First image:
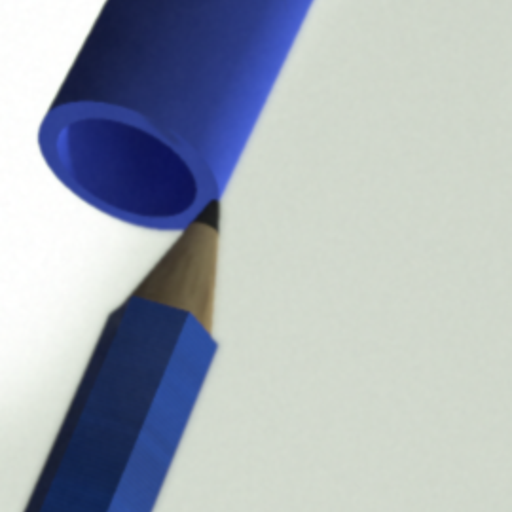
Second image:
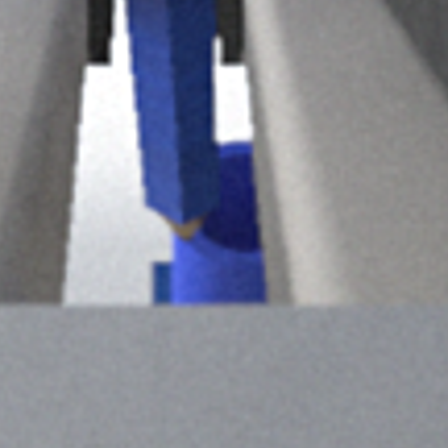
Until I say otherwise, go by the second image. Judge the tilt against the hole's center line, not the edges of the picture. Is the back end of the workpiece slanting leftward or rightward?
It slants leftward.
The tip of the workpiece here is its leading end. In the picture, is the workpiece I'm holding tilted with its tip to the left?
No
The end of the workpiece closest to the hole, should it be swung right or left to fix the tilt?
It should be swung left.
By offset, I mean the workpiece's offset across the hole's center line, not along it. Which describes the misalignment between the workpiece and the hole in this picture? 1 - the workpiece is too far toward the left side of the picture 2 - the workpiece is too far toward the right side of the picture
1
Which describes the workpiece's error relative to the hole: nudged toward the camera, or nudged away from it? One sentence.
It's nudged toward the camera.
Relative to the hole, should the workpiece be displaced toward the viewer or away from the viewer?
Away from the viewer
